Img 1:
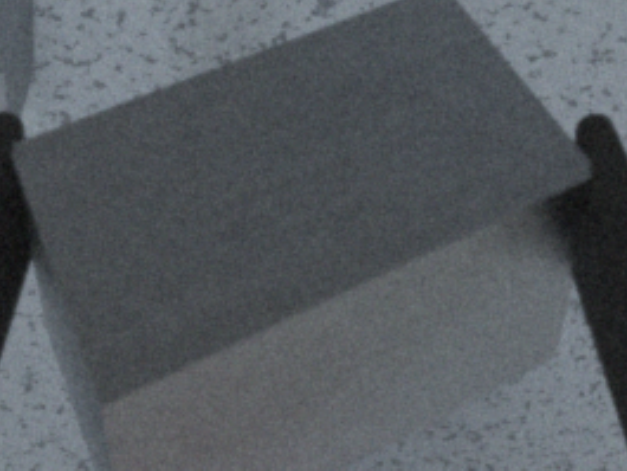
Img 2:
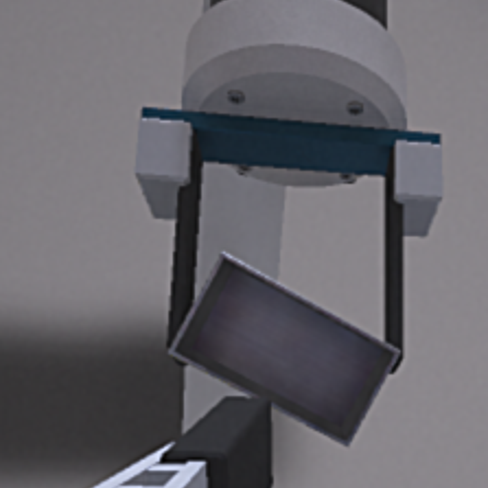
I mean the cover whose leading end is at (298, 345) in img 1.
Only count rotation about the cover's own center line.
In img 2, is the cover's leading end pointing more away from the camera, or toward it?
toward
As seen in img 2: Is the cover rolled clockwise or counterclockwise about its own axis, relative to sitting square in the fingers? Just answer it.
clockwise
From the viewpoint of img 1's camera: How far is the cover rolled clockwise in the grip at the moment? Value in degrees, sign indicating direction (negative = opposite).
-26
